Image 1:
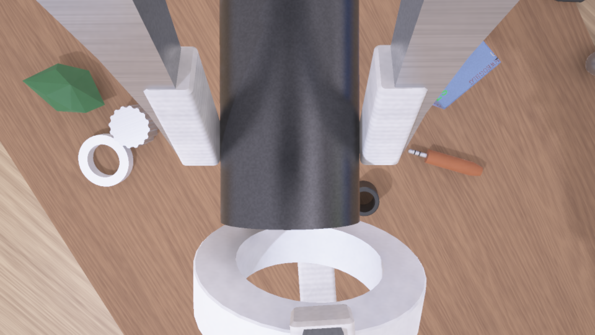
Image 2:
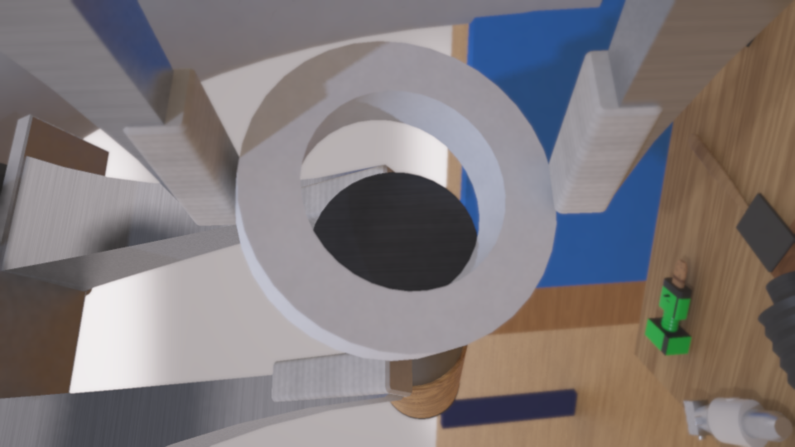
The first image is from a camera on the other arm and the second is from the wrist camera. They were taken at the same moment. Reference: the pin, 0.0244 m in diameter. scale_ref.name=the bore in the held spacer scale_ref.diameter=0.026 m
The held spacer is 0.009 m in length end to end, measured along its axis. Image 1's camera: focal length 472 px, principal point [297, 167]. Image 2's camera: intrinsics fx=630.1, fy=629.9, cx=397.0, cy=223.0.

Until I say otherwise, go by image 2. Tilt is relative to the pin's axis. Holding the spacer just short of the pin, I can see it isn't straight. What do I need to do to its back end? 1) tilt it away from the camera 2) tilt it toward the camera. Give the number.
1

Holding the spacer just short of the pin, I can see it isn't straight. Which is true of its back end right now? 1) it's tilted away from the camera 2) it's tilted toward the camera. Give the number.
2

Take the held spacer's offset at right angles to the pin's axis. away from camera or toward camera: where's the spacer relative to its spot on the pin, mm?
away from camera, 3.4 mm

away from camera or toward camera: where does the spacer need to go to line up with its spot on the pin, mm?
toward camera, 3.4 mm

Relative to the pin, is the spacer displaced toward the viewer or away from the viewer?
Away from the viewer

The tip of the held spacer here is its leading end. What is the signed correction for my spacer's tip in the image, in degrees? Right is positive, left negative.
18°

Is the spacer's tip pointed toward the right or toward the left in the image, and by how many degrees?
Toward the left, 18°
